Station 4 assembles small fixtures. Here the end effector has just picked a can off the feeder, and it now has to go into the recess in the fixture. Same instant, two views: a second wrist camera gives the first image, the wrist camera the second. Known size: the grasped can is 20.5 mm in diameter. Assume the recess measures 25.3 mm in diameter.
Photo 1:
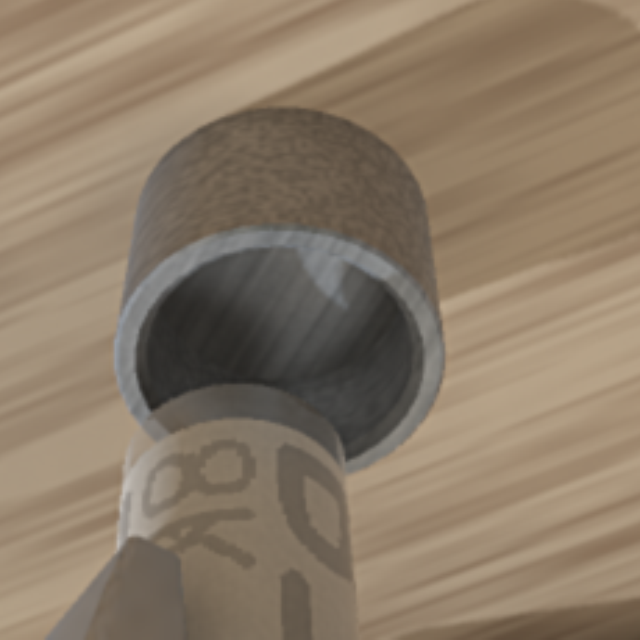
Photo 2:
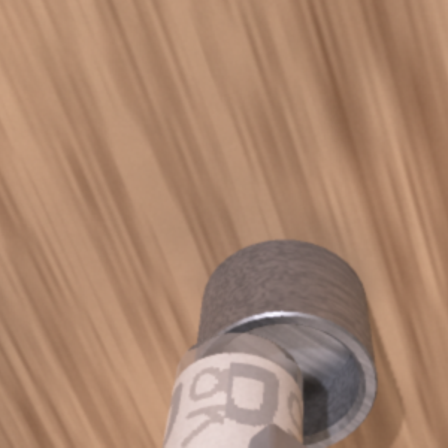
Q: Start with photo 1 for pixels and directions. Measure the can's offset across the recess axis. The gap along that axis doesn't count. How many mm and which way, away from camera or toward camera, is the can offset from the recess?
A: 8.4 mm away from the camera.
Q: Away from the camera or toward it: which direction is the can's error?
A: Away from the camera.
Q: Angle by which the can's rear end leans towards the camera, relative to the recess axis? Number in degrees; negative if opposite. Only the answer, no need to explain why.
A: -1.4
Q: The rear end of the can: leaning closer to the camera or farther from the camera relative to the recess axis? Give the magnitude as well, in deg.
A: Farther, 1.4 deg
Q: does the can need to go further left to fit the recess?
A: no
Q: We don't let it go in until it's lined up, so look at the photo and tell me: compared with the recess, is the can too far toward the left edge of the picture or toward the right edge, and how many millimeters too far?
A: Toward the left edge, 3.9 mm
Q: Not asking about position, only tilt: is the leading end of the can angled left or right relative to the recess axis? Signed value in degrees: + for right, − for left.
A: -2.2
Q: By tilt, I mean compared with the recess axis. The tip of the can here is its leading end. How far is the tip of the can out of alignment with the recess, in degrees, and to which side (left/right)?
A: 2.2 degrees, left
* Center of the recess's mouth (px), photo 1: [279, 363]
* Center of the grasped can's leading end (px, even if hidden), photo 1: [235, 450]
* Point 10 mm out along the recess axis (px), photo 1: [278, 447]
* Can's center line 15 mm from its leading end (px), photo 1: [234, 592]
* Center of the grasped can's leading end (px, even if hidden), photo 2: [240, 371]
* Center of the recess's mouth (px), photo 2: [284, 387]
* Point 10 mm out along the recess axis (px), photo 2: [285, 438]
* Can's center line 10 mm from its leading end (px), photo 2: [235, 424]
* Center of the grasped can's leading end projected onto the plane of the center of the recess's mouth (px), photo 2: [240, 361]
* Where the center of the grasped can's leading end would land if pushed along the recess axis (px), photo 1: [236, 432]
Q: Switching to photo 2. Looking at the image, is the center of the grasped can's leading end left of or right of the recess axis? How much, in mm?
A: Left, 7.5 mm
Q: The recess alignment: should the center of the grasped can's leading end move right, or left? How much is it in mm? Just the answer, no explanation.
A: Right, 7.5 mm
